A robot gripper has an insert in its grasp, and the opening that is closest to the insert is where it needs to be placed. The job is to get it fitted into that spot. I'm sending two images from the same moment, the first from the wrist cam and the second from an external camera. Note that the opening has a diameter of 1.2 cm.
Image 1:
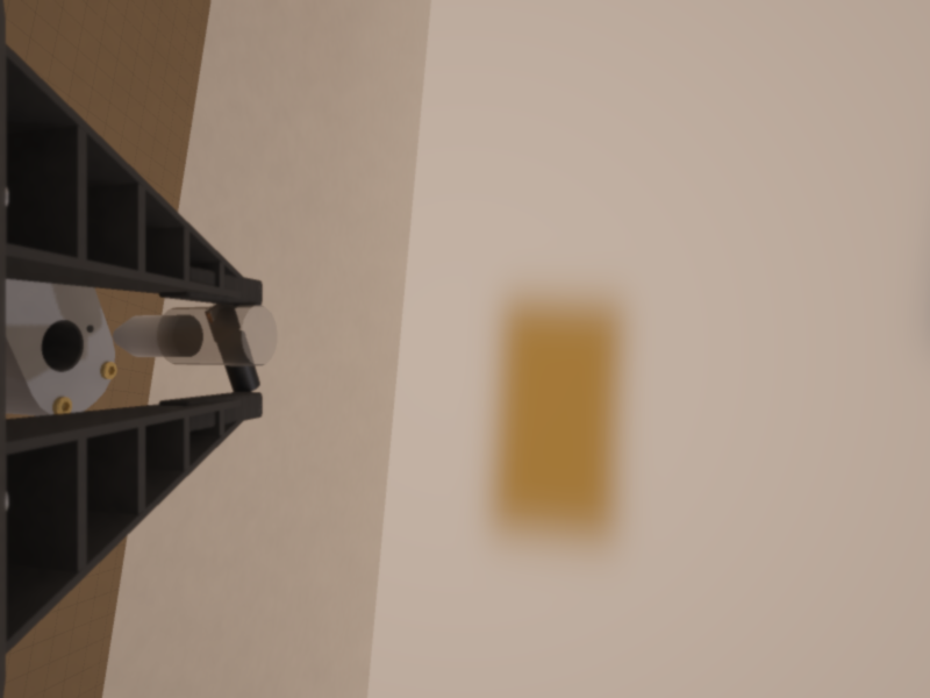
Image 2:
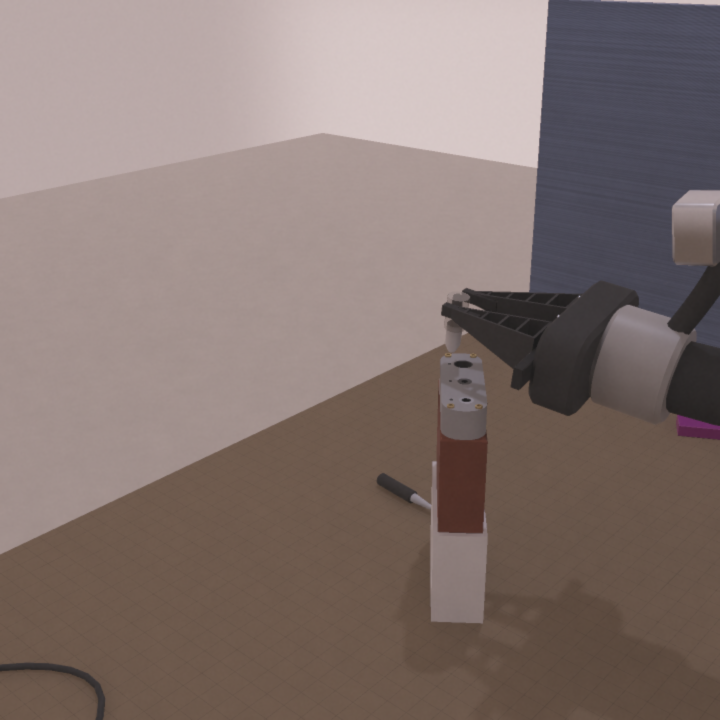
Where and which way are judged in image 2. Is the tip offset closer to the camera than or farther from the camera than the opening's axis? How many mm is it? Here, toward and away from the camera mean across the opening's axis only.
1 mm farther

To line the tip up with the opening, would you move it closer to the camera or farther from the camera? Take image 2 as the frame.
Closer

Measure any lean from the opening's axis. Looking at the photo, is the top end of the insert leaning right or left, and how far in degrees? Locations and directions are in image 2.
Right, 5°

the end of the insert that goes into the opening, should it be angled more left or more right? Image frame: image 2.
right

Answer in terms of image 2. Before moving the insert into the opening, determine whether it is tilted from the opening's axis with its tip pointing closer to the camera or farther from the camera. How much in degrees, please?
6° farther

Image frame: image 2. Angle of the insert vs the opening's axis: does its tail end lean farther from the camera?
No

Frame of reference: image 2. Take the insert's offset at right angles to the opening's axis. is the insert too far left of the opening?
yes

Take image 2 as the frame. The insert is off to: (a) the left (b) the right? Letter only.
a
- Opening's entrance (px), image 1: (63, 345)
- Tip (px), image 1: (120, 336)
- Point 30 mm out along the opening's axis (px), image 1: (177, 352)
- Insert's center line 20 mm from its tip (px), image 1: (187, 336)
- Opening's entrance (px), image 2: (463, 364)
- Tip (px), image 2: (451, 350)
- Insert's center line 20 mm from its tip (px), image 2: (455, 324)
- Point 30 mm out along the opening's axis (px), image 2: (464, 322)
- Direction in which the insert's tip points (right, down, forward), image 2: [-0.07, 0.86, 0.50]
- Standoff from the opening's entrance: 9 mm
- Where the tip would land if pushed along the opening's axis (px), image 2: (451, 363)
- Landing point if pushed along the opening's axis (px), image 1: (87, 334)

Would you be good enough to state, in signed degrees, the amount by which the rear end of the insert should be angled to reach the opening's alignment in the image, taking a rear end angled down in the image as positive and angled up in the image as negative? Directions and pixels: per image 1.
+3°

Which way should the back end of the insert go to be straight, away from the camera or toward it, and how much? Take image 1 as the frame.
Away from the camera, 7 degrees.

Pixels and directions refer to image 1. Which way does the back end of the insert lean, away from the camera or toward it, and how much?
Toward the camera, 7 degrees.
